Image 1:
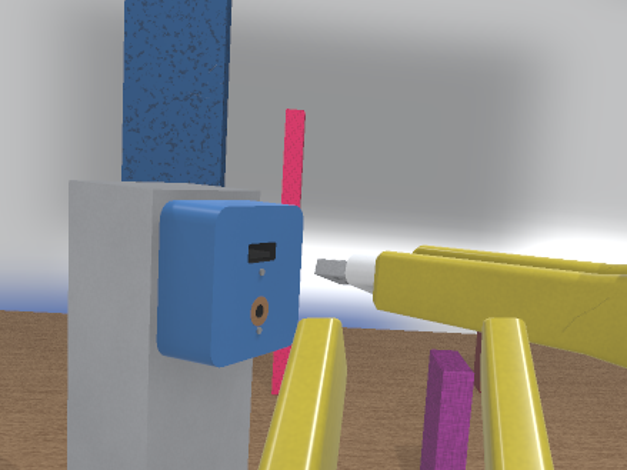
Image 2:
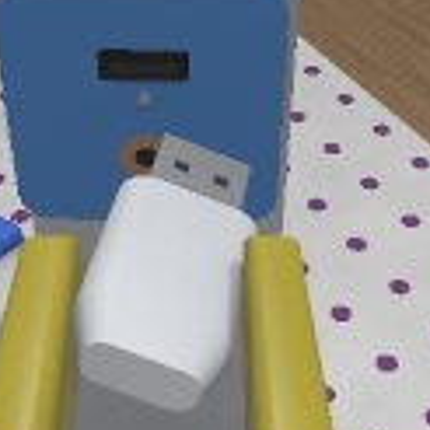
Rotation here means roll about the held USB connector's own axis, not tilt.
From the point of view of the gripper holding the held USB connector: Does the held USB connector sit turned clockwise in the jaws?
Yes

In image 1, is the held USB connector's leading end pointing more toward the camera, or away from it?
Away
